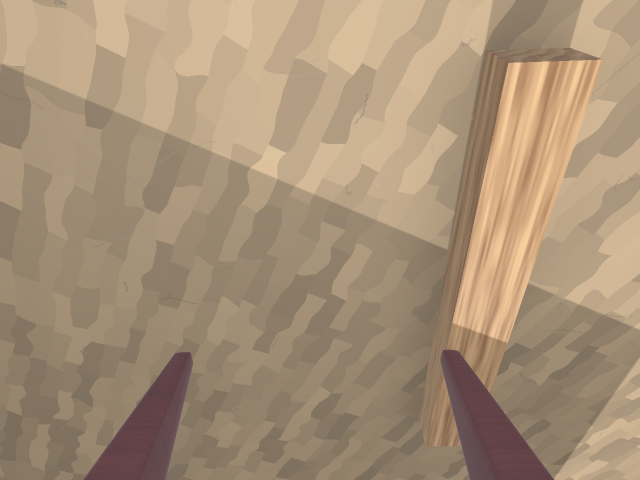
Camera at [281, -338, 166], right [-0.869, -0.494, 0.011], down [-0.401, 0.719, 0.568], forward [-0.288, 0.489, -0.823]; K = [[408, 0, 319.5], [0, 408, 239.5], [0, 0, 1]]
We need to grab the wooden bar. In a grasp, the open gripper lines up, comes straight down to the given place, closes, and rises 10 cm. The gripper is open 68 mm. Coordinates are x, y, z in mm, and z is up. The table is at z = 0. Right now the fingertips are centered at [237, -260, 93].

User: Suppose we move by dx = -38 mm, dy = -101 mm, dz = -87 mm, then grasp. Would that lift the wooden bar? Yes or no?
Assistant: No
